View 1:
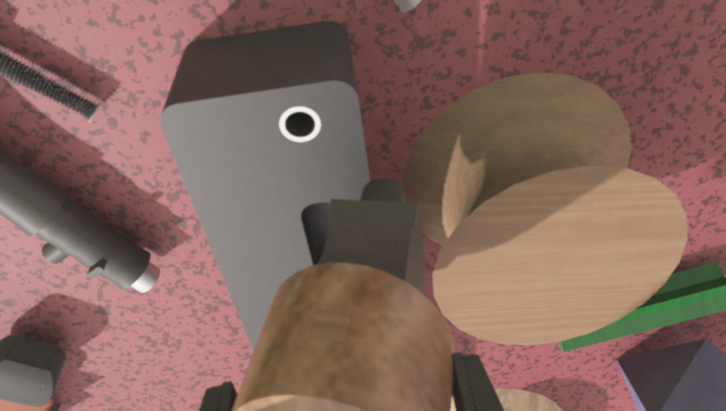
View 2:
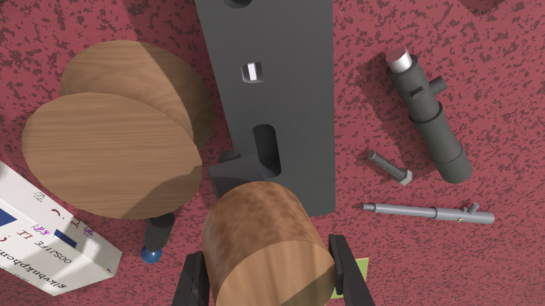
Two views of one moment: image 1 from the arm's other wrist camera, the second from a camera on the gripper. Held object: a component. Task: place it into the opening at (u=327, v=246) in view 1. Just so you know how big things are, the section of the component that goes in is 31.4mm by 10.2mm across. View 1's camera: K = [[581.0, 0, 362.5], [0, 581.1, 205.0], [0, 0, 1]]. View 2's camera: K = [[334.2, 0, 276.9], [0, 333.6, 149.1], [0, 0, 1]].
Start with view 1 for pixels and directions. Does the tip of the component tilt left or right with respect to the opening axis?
Right

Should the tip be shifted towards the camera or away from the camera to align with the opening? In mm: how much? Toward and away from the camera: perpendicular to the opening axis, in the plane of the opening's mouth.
Away, 10 mm

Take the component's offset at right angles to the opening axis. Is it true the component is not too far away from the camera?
Yes

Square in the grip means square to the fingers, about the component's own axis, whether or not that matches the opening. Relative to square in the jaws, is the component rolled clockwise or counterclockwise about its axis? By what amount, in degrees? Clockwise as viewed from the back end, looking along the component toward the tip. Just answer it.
0°

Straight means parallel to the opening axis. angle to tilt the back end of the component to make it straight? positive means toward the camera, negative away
+3°

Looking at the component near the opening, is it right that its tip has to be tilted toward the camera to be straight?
No
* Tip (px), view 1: [387, 222]
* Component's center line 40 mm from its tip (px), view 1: [358, 358]
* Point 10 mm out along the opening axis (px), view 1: [329, 273]
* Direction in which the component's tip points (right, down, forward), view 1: [0.18, -0.69, 0.70]
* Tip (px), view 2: [233, 176]
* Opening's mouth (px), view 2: [267, 152]
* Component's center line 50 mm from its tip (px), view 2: [267, 264]
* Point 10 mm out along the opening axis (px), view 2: [268, 167]
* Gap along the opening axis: 3 mm
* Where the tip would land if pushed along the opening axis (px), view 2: [233, 171]
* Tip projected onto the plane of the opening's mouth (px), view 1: [386, 214]

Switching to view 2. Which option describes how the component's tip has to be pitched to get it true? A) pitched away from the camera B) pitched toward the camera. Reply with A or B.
B
